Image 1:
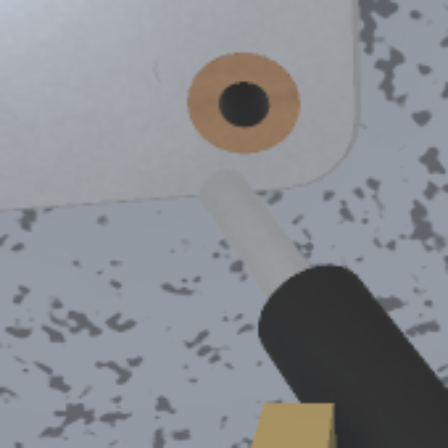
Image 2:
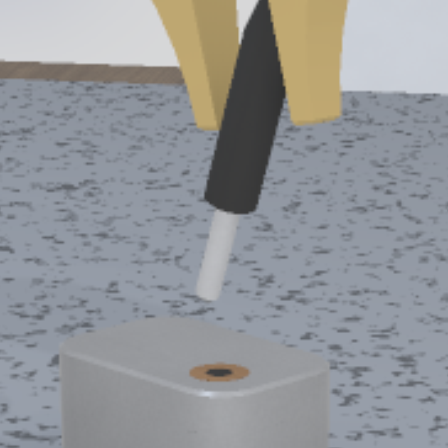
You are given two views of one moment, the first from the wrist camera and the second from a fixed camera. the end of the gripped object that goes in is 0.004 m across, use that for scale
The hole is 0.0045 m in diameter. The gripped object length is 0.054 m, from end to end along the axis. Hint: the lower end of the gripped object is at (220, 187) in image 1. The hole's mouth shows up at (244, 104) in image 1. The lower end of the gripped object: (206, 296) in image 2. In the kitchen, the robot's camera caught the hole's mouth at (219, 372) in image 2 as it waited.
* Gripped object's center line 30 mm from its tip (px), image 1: (389, 420)
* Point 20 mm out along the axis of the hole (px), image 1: (260, 240)
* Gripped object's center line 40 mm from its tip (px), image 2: (261, 76)
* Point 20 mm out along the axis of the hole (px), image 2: (217, 254)
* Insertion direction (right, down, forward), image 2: [-0.03, 0.95, 0.31]
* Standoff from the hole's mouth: 12.4 mm
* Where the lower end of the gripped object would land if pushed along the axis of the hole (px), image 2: (207, 369)
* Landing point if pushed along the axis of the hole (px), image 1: (213, 107)
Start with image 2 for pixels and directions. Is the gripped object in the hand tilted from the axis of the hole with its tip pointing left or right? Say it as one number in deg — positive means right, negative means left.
-13
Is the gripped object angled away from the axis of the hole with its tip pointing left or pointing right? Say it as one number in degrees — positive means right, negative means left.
-13
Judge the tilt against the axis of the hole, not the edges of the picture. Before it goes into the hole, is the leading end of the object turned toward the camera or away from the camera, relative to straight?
away
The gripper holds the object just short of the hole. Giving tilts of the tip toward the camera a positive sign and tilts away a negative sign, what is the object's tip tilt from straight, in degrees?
-14°
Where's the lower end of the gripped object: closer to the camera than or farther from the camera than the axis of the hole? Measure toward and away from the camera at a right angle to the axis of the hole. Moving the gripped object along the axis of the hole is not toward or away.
Farther
